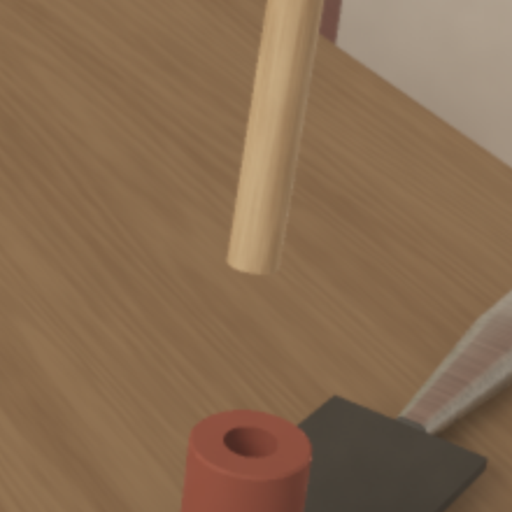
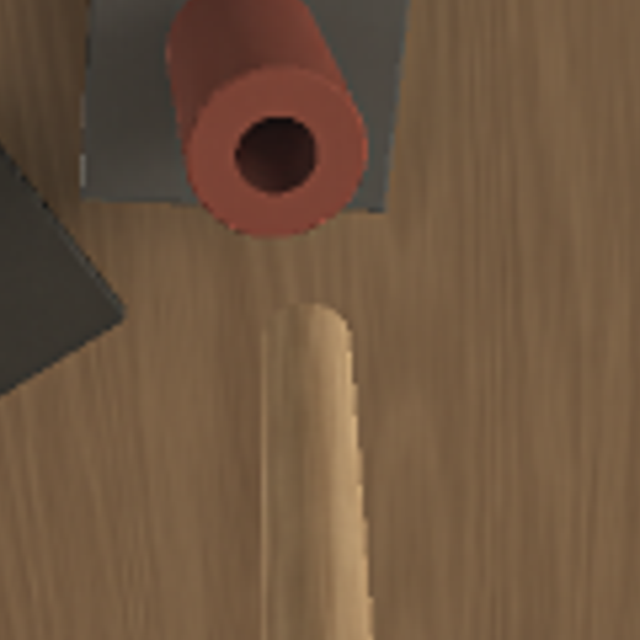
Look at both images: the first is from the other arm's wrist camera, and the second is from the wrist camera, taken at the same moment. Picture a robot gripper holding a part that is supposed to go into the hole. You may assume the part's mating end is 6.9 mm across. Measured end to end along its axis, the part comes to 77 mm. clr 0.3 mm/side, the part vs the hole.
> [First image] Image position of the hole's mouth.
(251, 442)
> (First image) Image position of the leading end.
(253, 264)
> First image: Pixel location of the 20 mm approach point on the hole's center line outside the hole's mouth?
(267, 312)
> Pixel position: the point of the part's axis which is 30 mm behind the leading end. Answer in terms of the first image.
(288, 41)
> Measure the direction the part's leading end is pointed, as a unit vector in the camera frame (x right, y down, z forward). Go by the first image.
[-0.15, 0.93, 0.34]
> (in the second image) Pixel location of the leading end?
(305, 340)
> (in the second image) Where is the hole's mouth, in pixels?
(276, 155)
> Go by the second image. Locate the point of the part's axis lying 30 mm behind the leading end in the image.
(315, 604)
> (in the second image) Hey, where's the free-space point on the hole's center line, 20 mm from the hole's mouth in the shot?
(305, 248)
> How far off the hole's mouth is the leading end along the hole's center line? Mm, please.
23.8 mm
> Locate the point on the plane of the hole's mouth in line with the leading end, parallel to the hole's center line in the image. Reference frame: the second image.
(272, 218)
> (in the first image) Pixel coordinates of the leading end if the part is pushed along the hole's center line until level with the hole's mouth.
(234, 417)
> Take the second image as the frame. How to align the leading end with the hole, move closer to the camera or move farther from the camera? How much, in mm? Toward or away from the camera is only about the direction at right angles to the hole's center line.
closer, 5.8 mm
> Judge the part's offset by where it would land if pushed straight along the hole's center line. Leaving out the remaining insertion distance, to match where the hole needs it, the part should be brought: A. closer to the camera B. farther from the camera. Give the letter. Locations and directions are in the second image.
A
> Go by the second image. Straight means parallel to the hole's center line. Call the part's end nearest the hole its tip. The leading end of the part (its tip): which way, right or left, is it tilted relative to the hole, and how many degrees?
Right, 7°
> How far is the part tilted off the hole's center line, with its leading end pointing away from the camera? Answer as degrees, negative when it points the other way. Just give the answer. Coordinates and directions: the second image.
-4
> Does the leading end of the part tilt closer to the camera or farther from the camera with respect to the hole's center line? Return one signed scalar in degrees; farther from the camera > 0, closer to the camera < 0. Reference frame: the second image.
-4
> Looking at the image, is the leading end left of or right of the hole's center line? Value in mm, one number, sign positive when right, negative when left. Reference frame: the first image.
-2.7
